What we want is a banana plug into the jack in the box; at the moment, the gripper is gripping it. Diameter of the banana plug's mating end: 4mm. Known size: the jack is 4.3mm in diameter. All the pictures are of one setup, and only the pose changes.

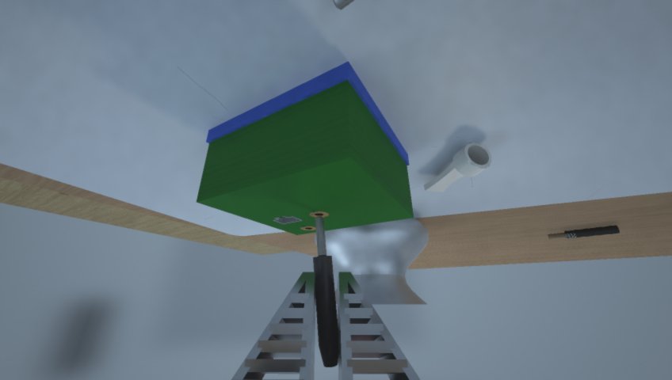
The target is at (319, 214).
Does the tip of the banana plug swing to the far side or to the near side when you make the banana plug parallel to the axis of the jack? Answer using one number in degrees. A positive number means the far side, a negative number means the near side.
5
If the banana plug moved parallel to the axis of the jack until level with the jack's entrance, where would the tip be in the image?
(319, 212)

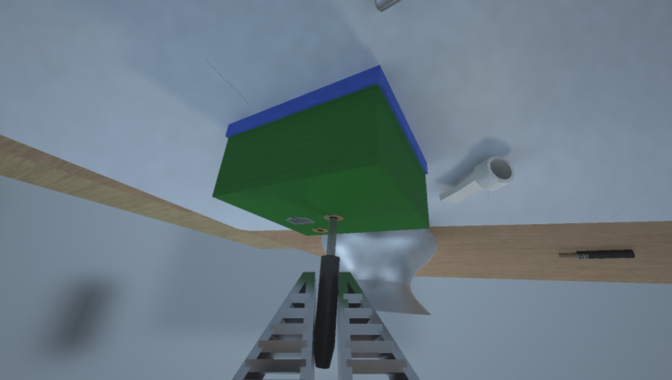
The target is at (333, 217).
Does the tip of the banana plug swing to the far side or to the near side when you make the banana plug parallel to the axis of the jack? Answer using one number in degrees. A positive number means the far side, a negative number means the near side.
0
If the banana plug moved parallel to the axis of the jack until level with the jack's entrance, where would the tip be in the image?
(333, 217)

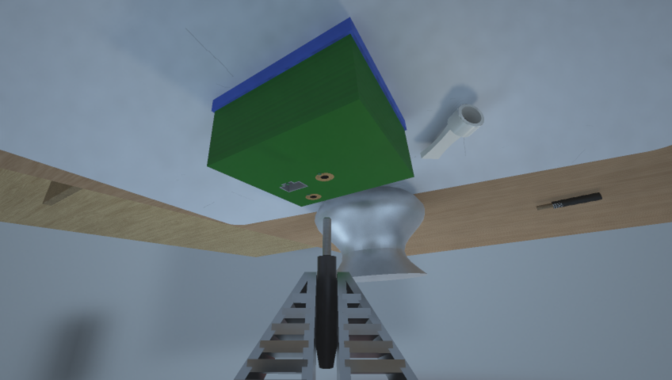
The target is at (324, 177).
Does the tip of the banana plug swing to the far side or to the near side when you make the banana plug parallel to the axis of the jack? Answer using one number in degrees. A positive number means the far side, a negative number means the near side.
0
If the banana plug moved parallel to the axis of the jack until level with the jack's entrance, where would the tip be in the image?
(324, 178)

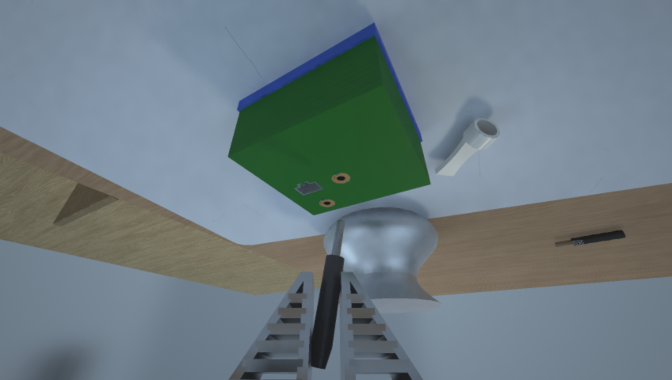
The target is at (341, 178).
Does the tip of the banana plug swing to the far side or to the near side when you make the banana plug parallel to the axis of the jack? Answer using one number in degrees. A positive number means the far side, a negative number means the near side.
0
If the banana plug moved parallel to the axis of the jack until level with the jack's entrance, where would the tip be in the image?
(340, 185)

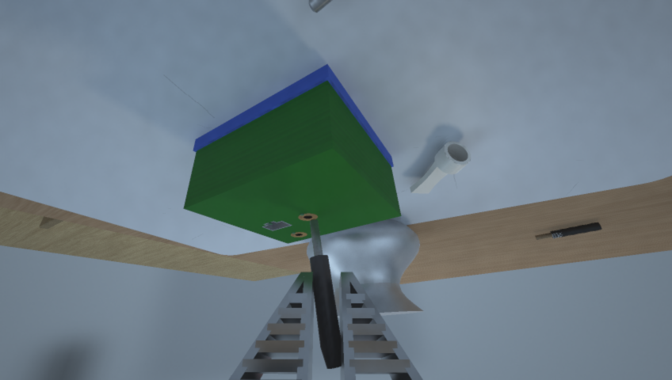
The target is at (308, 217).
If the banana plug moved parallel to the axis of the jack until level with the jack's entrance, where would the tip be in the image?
(313, 216)
